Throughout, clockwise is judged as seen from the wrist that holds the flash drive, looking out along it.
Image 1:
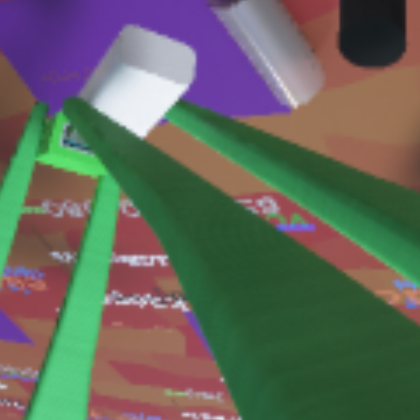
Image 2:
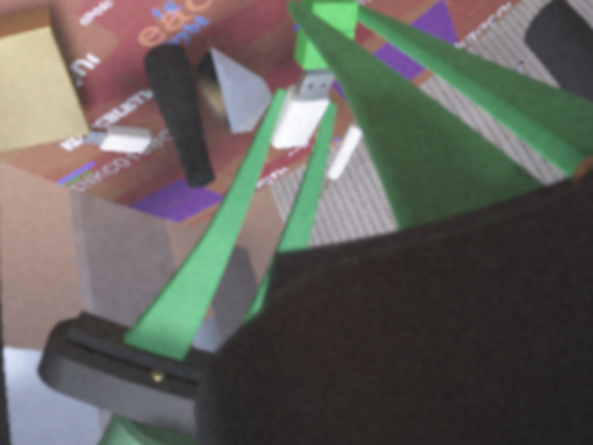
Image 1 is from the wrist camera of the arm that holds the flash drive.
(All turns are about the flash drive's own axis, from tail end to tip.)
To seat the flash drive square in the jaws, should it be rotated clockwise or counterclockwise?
counterclockwise

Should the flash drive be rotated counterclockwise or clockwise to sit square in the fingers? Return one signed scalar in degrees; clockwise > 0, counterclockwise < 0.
-24
